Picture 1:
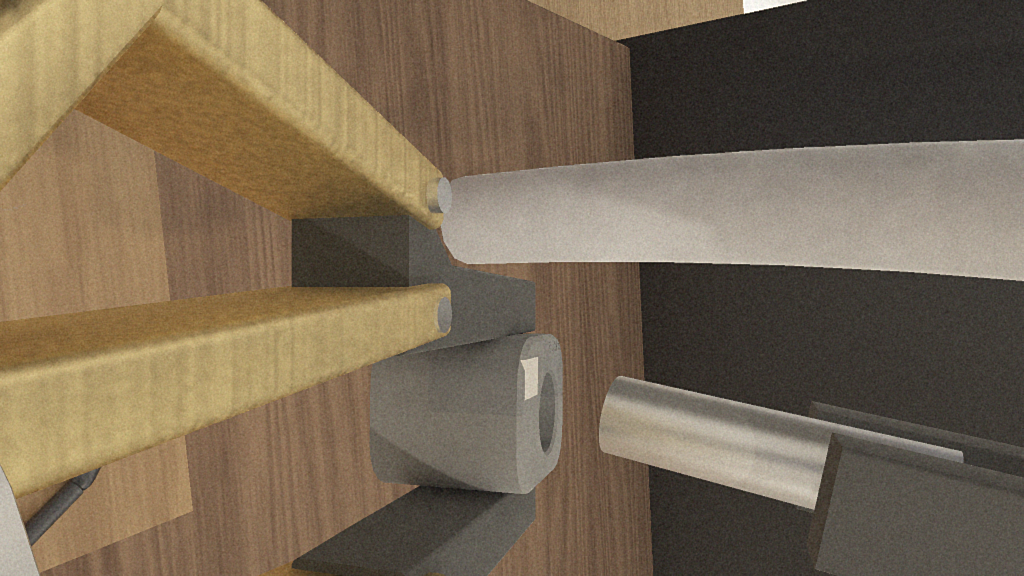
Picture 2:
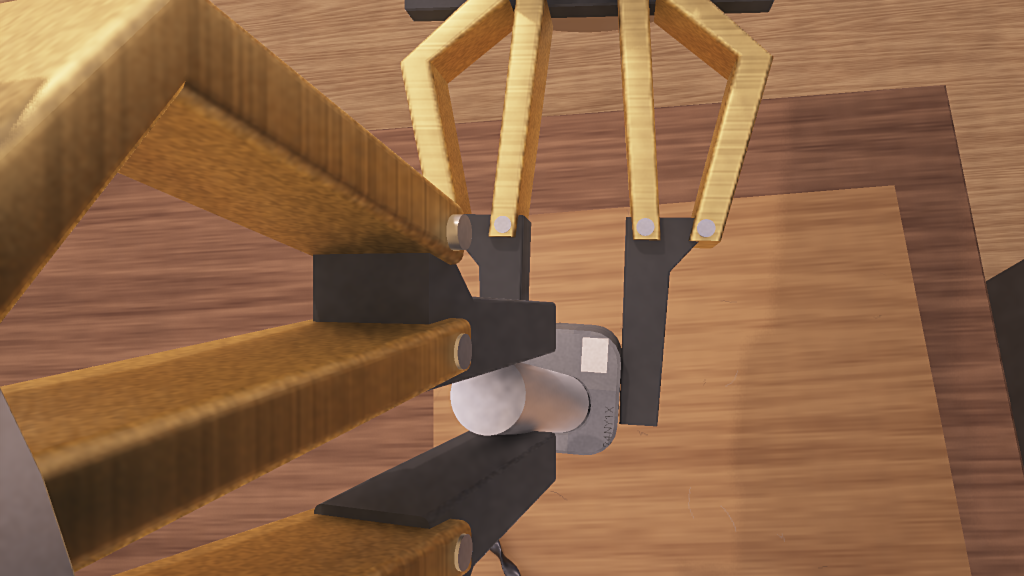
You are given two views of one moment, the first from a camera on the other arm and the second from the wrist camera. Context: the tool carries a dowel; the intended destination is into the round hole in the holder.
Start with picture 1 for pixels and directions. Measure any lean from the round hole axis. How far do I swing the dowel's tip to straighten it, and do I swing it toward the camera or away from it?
9°, toward the camera

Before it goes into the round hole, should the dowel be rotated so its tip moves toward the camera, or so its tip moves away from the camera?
It should be rotated so its tip moves toward the camera.

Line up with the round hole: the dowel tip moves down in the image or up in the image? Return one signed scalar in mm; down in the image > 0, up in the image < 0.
0.2

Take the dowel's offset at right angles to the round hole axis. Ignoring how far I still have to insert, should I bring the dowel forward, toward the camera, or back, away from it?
I should bring it back.

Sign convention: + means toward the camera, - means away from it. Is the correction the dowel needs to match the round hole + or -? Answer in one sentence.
The correction is -.

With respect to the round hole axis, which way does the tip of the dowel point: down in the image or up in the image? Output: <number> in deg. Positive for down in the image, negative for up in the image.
-11

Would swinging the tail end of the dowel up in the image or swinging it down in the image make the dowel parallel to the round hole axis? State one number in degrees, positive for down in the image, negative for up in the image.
-11

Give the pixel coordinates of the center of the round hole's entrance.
[549, 412]

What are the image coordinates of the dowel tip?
[613, 413]

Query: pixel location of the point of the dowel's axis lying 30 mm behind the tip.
[791, 458]

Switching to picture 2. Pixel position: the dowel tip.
[560, 403]

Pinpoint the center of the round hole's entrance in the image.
[562, 404]

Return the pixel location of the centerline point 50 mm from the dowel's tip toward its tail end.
[491, 395]

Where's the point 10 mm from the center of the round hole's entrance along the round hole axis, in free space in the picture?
[558, 411]

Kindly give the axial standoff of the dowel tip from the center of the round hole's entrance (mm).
12.2 mm

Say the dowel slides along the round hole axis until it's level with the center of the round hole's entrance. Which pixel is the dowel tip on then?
[564, 395]

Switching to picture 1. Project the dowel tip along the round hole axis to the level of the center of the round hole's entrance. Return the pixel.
[546, 410]

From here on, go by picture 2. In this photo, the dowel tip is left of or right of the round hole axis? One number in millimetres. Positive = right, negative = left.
0.7

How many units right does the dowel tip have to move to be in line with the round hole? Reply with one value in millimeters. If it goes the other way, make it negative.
-0.7

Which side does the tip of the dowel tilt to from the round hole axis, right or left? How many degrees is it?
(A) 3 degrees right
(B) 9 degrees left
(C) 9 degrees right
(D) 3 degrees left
C
